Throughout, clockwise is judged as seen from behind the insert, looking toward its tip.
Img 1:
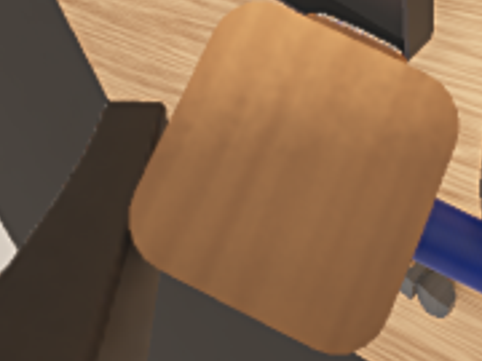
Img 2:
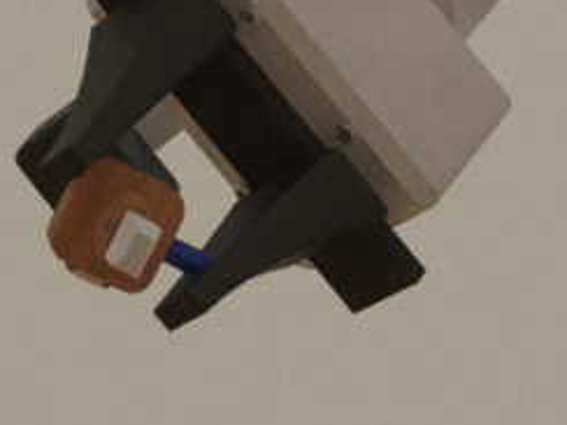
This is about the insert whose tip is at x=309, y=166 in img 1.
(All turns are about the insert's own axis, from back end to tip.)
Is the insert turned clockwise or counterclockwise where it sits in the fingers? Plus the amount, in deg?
Clockwise, 23°
